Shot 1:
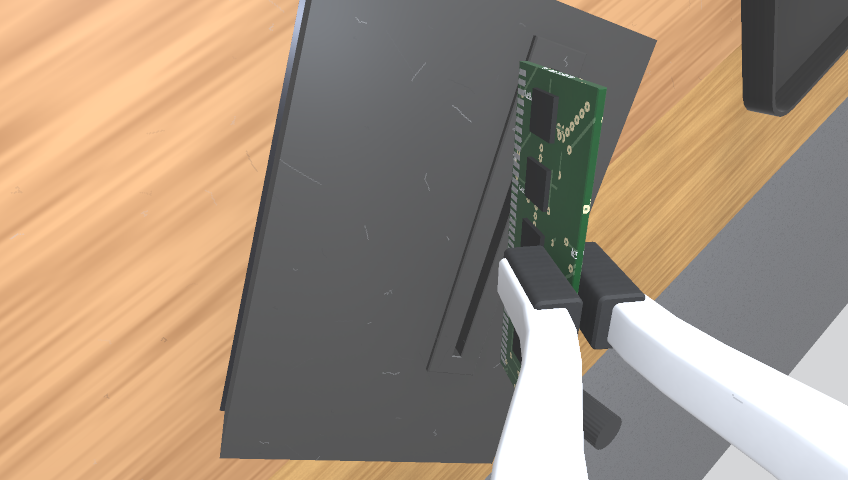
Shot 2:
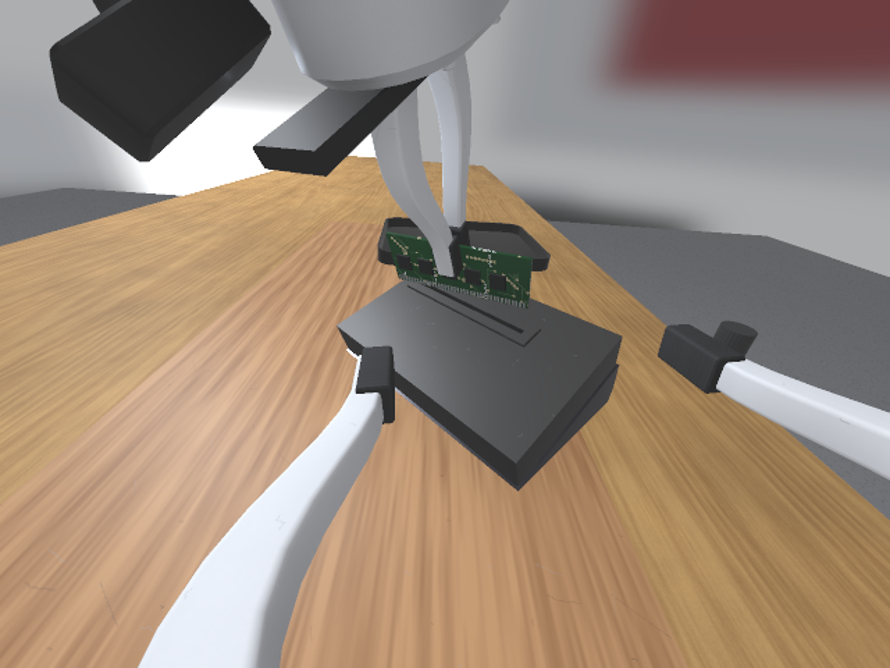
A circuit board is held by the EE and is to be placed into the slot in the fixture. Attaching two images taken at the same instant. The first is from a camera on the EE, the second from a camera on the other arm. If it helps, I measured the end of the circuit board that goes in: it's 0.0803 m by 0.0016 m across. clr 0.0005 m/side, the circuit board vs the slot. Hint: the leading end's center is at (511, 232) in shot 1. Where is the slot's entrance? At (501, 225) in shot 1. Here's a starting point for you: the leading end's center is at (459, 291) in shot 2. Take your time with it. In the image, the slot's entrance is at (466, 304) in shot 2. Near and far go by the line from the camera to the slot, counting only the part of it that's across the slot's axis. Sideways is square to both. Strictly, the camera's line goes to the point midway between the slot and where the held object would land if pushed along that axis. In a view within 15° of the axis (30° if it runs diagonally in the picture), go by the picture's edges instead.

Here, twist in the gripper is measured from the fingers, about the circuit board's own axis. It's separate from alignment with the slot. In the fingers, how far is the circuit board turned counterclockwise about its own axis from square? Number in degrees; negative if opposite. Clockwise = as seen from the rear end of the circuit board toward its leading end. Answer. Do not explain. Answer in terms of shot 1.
0
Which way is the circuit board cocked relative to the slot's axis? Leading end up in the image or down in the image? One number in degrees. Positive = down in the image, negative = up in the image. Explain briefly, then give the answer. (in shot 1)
Leading end at (511, 232)
10 mm back along its center line: (527, 250)
If it were straight, that would be at (530, 247)
The difference has a component of 4.6 px down in the image
At about 4.4 px/mm, that's 4.6 / 4.4 = 1.0 mm
Its rear end leans asin(1.0 / 10) = 6° that way, so its leading end points up in the image
Final answer: -6
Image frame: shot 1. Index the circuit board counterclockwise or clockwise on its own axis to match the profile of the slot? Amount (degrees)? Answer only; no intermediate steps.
19 degrees clockwise
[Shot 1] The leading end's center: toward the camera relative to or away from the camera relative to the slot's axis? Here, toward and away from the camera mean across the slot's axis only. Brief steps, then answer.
Shot 1: leading end at (511, 232), slot at (501, 225)
Shot 2: leading end at (459, 291), slot at (466, 304)
Let g be the gap along the axis, d the offset away from shot 1's camera, and s the offset downward in shot 1
s ≈ -0.1 mm
In shot 1 it looks 3.0 mm out along the axis: 0.52 g + 0.85 d = 3.0
In shot 2 it looks 7.5 mm out along the axis: 0.78 g + 0.2 d - 0.6 s = 7.5
Solving: g = 10.2 mm, d = -2.7 mm
Final answer: Toward
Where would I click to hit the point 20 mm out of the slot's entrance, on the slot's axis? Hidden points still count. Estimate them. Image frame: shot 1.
(537, 253)
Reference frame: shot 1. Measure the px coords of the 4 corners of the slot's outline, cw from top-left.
(548, 72), (557, 75), (461, 354), (453, 353)
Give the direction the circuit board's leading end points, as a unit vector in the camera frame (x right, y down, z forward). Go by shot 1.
[-0.21, -0.44, 0.87]
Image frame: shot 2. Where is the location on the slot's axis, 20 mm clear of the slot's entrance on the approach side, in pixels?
(461, 276)
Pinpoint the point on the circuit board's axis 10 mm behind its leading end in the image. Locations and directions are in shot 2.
(457, 278)
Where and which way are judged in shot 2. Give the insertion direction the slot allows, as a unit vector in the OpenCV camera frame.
[0.17, 0.71, 0.68]
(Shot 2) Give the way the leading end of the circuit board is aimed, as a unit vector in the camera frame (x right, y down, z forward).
[0.12, 0.65, 0.75]
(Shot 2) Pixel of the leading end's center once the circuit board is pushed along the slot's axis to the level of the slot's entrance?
(461, 305)
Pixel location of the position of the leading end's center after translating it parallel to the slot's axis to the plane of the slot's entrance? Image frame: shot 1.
(494, 219)
